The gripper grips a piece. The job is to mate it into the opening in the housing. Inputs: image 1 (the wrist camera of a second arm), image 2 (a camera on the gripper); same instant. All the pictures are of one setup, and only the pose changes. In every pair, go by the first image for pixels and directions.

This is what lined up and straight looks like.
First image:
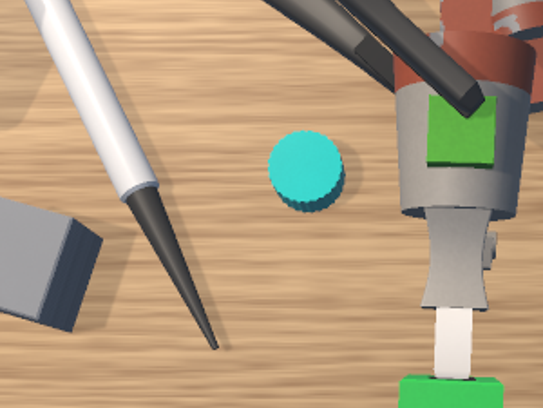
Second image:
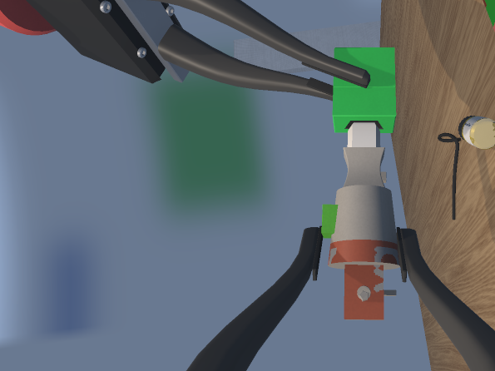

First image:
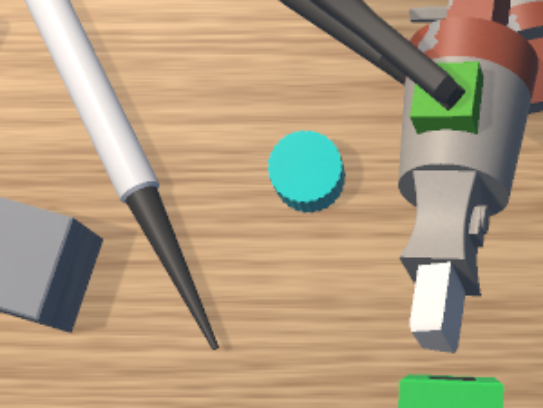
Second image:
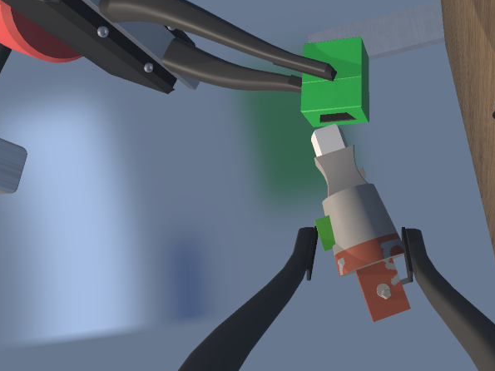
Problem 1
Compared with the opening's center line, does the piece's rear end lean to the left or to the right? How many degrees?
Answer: right, 5 deg
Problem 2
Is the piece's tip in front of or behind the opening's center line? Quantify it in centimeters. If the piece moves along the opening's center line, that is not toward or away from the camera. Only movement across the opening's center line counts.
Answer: in front, 0.34 cm
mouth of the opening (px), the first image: (451, 378)
